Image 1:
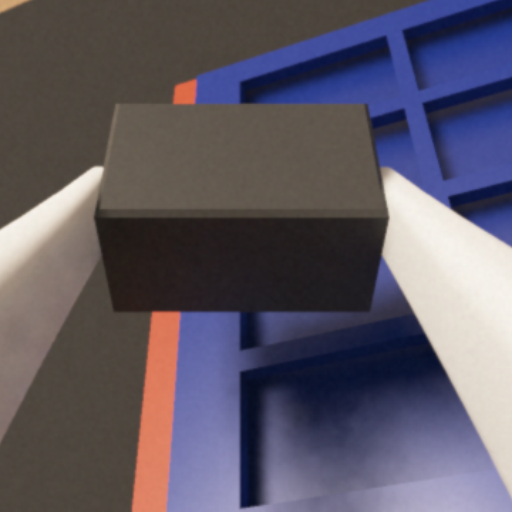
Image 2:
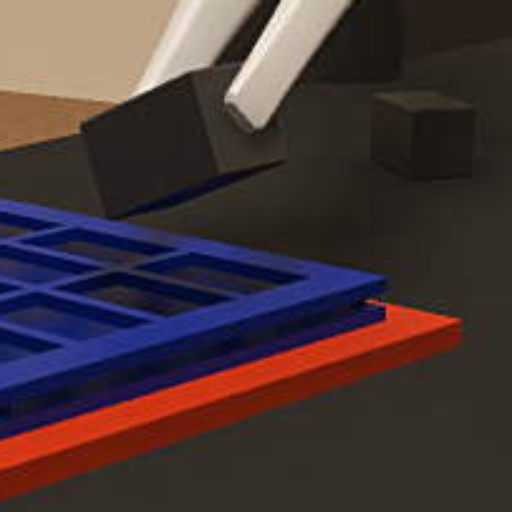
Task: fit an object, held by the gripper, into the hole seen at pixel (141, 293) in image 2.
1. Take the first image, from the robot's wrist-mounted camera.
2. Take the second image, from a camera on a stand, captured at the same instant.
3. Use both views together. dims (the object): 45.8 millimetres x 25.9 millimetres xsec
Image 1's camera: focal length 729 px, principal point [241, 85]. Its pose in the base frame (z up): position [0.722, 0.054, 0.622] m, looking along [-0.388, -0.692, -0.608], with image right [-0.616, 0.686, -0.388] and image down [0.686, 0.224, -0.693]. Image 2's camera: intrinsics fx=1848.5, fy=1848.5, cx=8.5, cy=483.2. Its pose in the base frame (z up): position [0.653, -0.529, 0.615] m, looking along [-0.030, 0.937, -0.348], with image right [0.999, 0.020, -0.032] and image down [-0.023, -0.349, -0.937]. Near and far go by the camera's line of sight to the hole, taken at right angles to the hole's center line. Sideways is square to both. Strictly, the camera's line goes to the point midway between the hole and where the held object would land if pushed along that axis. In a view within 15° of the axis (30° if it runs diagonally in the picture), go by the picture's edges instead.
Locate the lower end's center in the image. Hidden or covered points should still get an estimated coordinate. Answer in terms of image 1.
[241, 254]
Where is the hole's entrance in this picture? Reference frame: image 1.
[335, 274]
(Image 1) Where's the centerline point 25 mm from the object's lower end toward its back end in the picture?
[241, 166]
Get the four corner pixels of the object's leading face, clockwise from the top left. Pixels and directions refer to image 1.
[134, 205], [348, 205], [363, 310], [119, 310]
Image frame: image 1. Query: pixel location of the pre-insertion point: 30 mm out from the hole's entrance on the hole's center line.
[288, 193]
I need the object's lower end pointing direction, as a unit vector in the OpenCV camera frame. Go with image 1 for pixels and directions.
[0.00, 0.75, 0.66]
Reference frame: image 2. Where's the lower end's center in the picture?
[195, 192]
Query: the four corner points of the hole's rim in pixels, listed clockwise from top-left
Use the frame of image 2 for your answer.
[49, 288], [117, 270], [237, 298], [167, 317]
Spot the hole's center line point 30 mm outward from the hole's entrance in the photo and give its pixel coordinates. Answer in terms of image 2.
[140, 184]
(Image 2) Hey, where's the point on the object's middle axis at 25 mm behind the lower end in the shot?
[169, 103]
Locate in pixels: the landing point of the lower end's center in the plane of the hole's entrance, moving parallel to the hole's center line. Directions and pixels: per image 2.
[195, 293]
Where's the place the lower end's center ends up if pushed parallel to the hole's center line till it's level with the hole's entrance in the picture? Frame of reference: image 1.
[291, 325]
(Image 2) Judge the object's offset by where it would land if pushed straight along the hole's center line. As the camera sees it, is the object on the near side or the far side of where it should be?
the near side
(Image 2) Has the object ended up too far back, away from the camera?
No
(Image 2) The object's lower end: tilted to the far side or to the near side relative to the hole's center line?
Near side
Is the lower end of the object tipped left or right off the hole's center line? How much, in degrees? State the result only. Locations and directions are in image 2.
Right, 16°
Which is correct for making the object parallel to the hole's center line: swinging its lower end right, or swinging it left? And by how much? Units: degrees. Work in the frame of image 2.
Left, 16°
